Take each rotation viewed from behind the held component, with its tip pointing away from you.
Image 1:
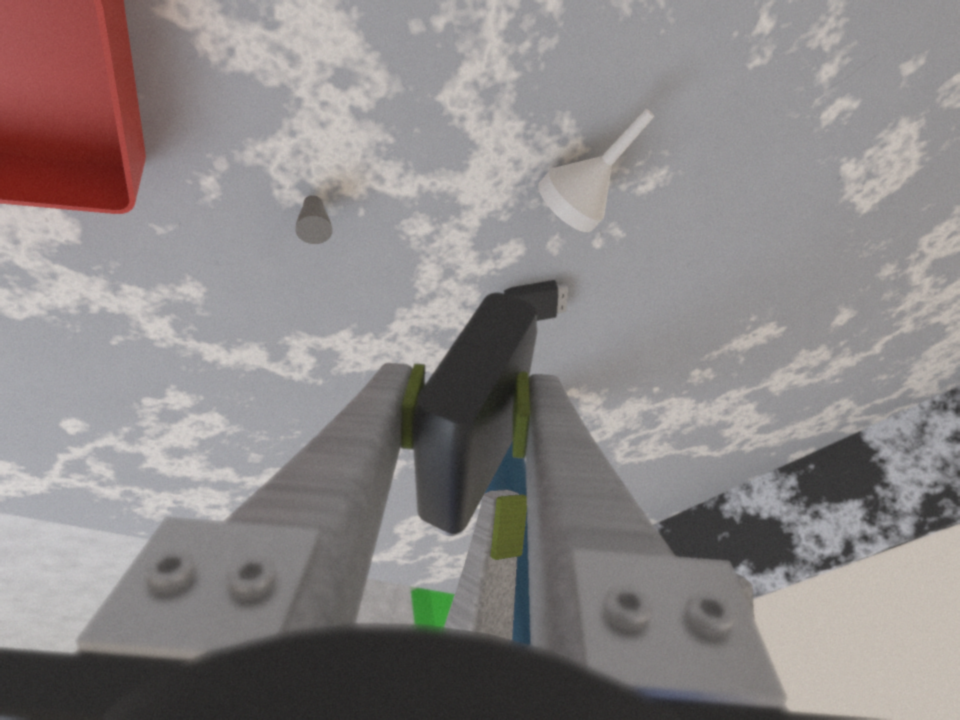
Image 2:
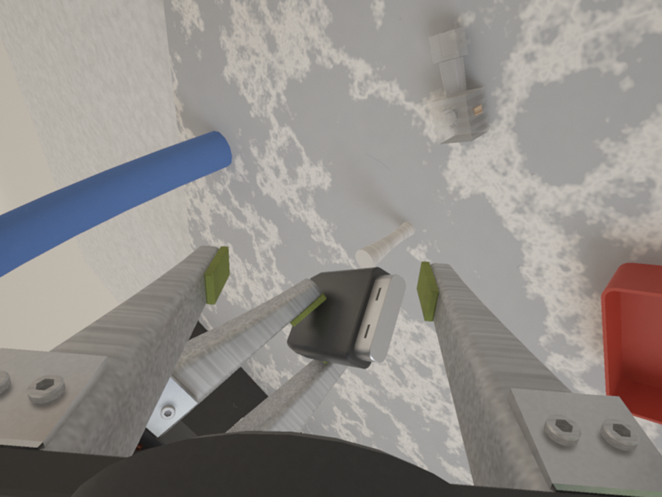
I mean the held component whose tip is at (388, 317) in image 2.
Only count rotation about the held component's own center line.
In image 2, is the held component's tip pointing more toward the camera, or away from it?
toward

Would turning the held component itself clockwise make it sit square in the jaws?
no
